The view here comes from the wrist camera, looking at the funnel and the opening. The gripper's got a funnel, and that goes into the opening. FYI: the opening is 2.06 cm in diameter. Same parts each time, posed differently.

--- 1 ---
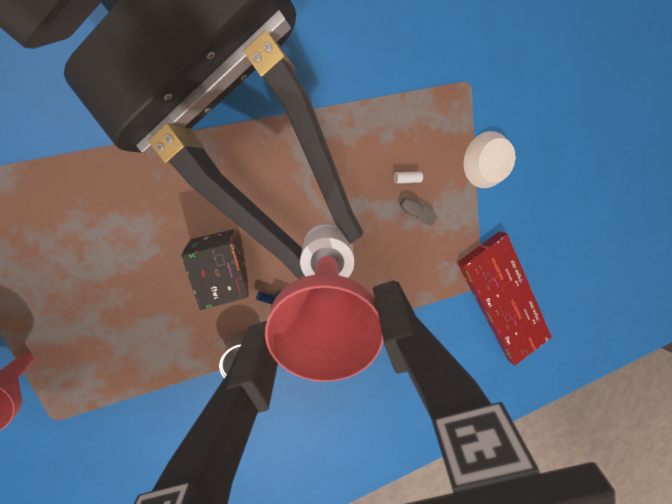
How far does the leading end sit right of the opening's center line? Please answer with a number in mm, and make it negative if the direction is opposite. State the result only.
0
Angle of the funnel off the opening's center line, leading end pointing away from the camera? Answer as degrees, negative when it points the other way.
0.0
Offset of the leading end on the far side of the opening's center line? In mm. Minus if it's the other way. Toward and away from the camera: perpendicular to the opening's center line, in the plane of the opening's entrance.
0
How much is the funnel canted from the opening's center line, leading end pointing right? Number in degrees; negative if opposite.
0.0
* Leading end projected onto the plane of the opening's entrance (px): (327, 262)

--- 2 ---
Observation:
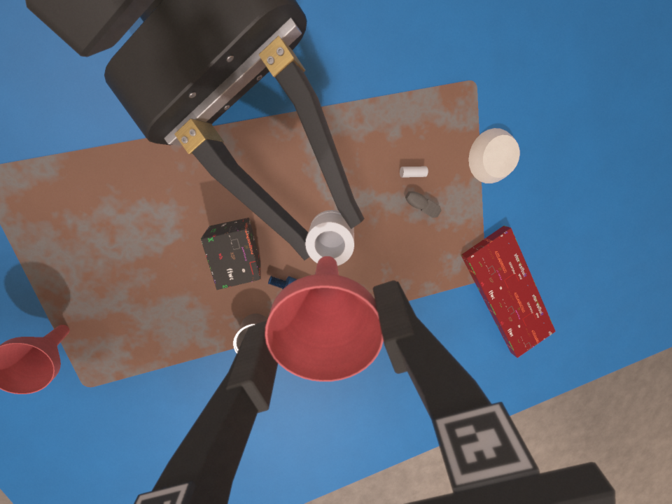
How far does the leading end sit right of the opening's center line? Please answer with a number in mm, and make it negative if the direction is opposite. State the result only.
0
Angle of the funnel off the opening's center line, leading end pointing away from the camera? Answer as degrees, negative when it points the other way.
+0.8
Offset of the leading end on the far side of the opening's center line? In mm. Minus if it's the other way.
0
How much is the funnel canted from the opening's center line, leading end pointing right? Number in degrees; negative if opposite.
-3.0
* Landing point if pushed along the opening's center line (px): (330, 245)

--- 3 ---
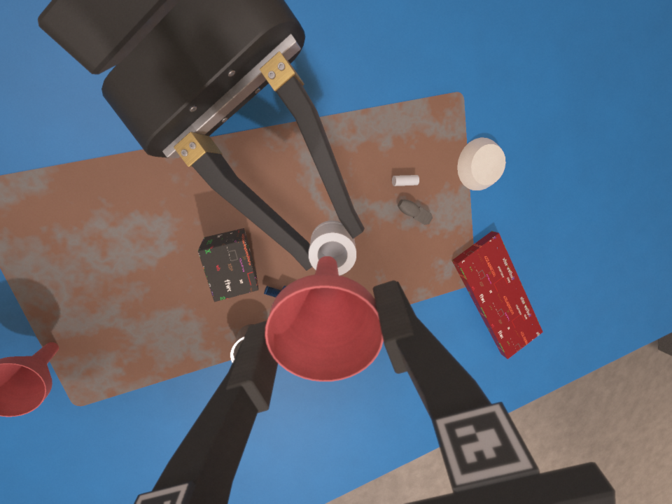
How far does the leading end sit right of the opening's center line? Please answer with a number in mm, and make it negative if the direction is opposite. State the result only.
-3
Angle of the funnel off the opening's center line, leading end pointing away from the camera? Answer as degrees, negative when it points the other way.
-0.7
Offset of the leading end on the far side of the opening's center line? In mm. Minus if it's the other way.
-7
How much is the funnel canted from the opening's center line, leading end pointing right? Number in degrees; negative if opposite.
0.0
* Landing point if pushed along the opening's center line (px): (327, 246)

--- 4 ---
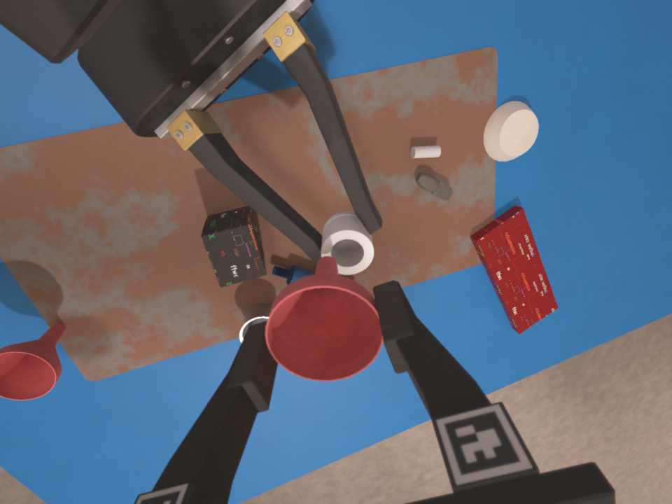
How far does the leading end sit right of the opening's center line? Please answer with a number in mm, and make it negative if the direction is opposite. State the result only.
-12
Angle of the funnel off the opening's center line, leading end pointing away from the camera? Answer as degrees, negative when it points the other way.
+7.7
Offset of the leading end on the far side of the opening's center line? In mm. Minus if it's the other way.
+2
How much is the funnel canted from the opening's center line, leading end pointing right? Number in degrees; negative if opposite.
-1.1
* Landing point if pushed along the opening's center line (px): (327, 255)

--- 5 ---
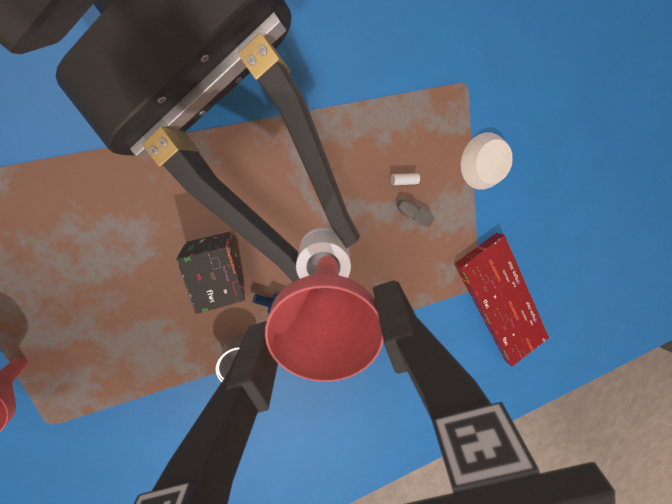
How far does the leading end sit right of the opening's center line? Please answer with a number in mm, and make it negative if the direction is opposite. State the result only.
+2
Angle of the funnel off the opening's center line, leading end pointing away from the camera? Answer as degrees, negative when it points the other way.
+0.2
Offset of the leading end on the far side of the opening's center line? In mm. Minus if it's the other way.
-2
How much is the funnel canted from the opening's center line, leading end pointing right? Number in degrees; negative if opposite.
+0.4
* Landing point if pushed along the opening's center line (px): (327, 264)

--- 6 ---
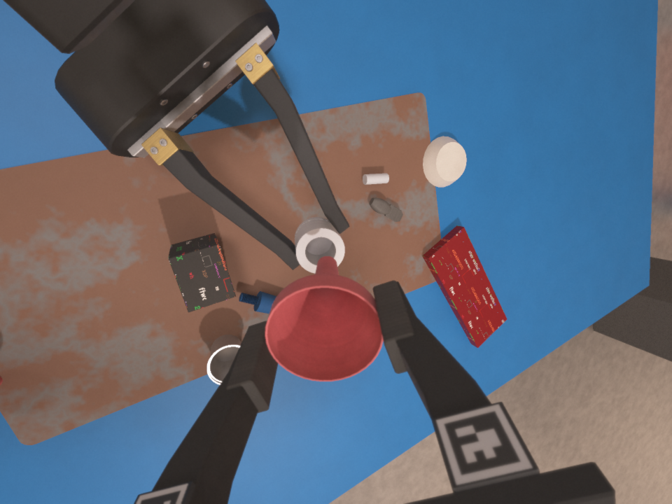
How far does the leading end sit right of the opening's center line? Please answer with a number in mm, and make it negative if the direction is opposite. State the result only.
+2
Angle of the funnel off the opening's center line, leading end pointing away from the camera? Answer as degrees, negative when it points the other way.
0.0
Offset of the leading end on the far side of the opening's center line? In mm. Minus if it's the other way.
-1
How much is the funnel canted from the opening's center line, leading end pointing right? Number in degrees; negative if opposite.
+8.4
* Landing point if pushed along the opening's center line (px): (322, 249)

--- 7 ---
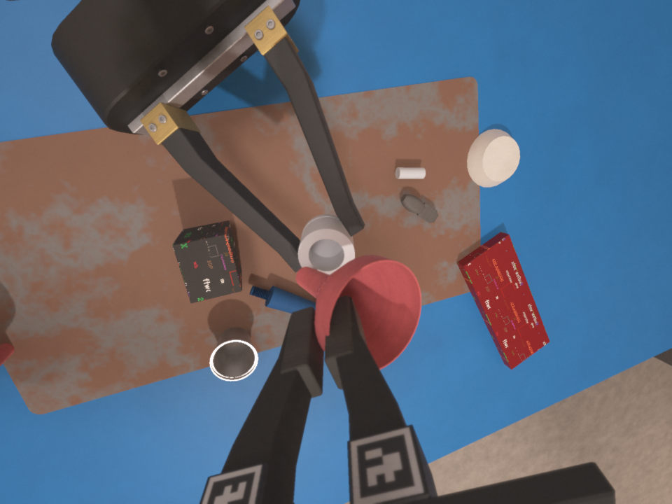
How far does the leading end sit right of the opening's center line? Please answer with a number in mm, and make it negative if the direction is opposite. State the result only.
-11
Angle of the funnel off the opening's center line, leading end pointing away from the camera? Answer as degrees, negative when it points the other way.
+14.9
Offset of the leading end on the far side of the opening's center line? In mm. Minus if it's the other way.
+13
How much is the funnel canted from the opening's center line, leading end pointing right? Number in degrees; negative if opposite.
-30.1
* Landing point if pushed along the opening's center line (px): (305, 273)
